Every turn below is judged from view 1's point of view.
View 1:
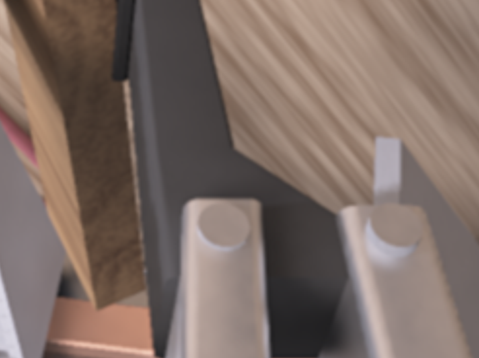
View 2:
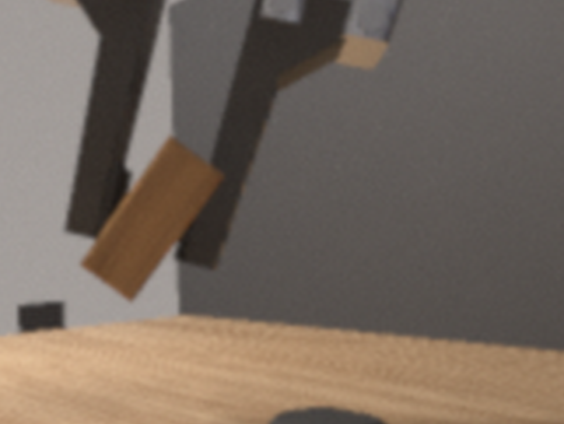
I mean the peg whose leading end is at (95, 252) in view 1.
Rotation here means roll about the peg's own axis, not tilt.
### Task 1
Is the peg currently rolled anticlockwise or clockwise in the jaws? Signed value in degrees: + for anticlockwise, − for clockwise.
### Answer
22
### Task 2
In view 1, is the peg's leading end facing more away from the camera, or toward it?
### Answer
Away
